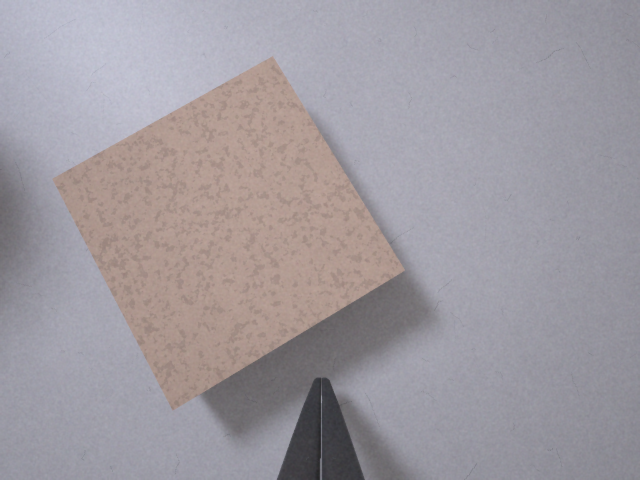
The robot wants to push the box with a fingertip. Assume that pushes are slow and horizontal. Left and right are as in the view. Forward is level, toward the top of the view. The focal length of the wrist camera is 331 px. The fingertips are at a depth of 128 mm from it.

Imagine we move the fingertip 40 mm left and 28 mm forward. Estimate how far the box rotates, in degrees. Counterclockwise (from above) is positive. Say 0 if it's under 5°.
-17

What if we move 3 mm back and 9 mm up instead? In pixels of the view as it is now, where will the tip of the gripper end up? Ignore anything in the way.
(321, 399)

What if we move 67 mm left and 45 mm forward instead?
(153, 264)
